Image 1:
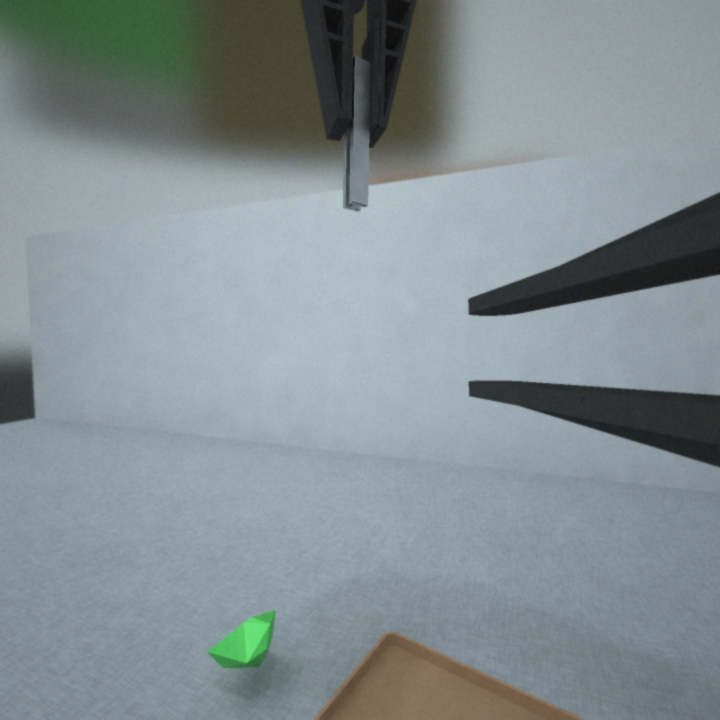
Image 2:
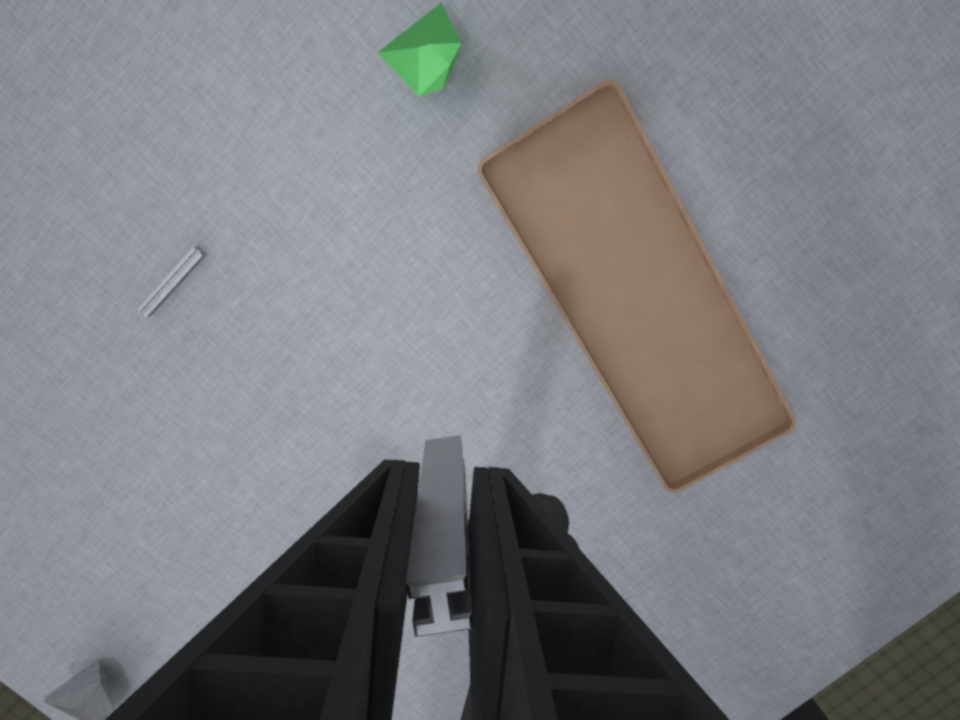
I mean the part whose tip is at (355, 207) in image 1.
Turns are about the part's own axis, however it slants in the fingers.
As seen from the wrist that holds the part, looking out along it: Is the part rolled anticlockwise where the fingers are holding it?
Yes
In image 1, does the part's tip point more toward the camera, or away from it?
Toward
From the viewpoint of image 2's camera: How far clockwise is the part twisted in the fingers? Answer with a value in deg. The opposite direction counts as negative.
-13
